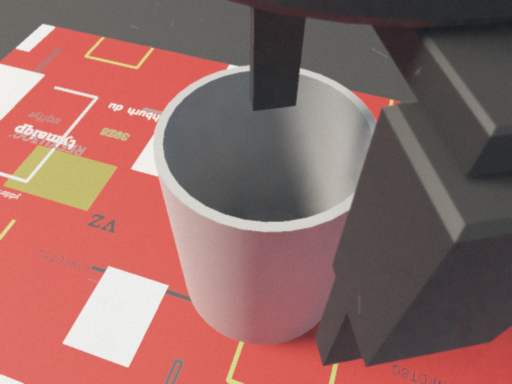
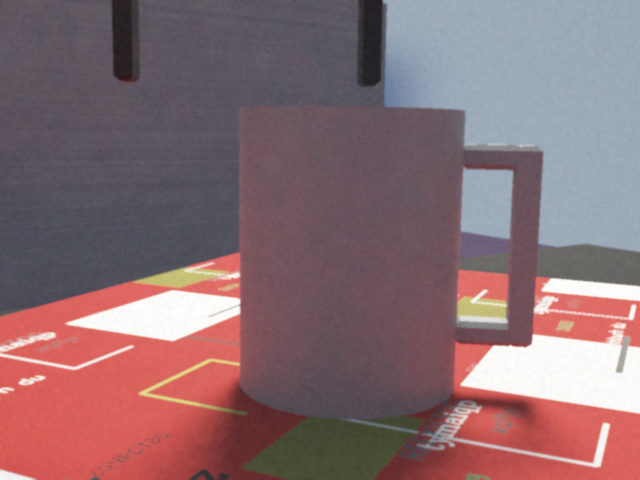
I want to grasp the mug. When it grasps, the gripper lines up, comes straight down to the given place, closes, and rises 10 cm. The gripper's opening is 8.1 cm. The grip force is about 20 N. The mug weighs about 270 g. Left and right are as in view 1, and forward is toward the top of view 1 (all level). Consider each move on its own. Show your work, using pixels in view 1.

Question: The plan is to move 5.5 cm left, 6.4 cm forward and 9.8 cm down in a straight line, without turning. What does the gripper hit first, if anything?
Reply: Path of the gripper's tip: (303, 202) to (182, 211)
Height above the table: 11.3 cm to 1.6 cm
After 4.3 cm, a finger hits the mug at (205, 83).
Answer: The mug

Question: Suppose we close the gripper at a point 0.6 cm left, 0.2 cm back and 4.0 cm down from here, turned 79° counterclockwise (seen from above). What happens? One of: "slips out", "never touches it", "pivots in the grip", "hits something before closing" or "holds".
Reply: Open fingertips: (165, 268) and (385, 271)
Their height above the table: 7.4 cm
Way in: clear.
The fingers overlap it by 3.1 cm from their tips.
They meet a corner or a slope.
That's too steep for friction to hold.
Answer: slips out
